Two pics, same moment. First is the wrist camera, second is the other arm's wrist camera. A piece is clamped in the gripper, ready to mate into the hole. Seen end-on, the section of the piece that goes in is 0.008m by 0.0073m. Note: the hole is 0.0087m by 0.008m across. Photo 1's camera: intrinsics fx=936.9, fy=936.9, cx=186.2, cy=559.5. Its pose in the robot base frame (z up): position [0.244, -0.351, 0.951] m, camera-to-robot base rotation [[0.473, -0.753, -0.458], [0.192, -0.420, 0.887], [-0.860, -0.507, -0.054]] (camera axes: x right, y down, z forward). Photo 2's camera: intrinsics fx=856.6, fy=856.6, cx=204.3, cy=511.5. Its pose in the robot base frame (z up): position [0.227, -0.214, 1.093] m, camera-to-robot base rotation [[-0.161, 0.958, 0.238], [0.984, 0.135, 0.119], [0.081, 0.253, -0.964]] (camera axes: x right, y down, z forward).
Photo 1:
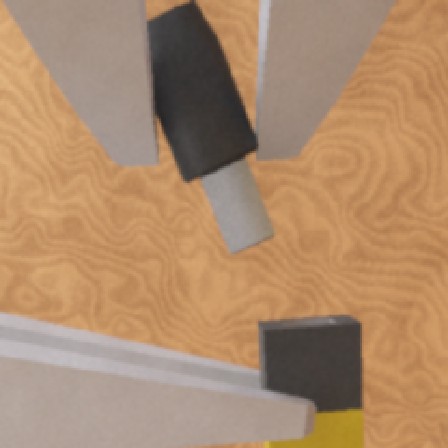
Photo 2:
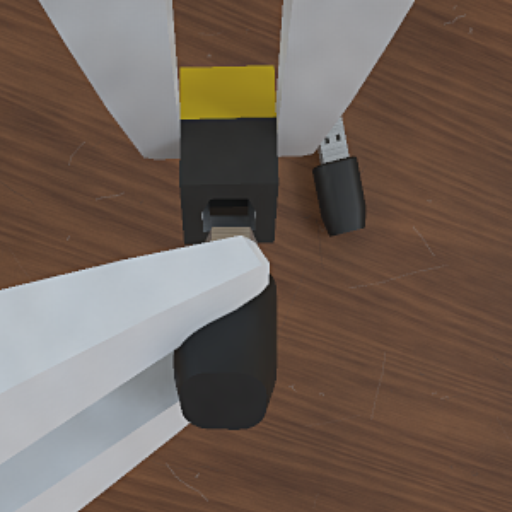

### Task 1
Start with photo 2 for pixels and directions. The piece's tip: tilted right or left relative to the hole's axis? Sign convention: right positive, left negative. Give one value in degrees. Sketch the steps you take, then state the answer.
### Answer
Tip at (231, 247)
30 mm back along its center line: (224, 384)
If it were straight, that would be at (234, 429)
The difference has a component of 8.8 px left
At about 7.5 px/mm, that's 8.8 / 7.5 = 1.2 mm
Its back end leans asin(1.2 / 30) = 2° that way, so its tip points right
Answer: 2
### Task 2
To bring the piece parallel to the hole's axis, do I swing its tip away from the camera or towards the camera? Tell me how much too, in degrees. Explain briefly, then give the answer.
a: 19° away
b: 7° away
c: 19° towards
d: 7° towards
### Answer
If it were straight, the piece would be seen about 53° from end-on
It's seen about 34° from end-on
Its back end leans 53 - 34 = 19° towards the camera, so its tip points away from the camera
Answer: c
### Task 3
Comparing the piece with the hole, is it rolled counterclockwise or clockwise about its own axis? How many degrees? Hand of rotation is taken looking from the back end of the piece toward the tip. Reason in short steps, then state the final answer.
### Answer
Across its tip, its midline runs from (204, 247) to (257, 247)
Matched to the hole, that would run from (204, 247) to (257, 247)
So it's rolled about 0°
Answer: 0°
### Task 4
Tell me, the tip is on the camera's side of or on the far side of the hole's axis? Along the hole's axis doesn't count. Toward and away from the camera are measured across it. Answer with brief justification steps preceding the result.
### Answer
Photo 2: tip at (231, 247), hole at (229, 215)
Photo 1: tip at (251, 244), hole at (307, 322)
Let g be the gap along the axis, d the offset away from photo 2's camera, and s the offset to the right in photo 2
s ≈ 0.2 mm
In photo 2 it looks 4.5 mm out along the axis: 0.78 g + 0.62 d = 4.5
In photo 1 it looks -8.0 mm across the axis (right is positive): 0.99 d - 0.11 s = -8.0
Solving: g = 12.2 mm, d = -8.1 mm
Answer: camera's side
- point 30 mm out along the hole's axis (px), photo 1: (300, 113)
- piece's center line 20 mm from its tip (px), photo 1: (200, 113)
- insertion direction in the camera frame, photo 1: [0.08, 0.94, 0.33]
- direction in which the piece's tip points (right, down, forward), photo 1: [0.40, 0.85, 0.33]
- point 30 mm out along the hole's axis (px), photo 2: (231, 378)
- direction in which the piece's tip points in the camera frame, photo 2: [0.05, -0.78, 0.62]
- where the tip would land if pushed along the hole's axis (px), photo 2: (230, 181)
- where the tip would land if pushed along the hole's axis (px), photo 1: (256, 325)
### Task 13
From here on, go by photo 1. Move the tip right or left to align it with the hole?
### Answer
right
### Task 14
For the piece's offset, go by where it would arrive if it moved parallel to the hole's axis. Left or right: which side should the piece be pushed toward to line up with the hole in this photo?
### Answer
right
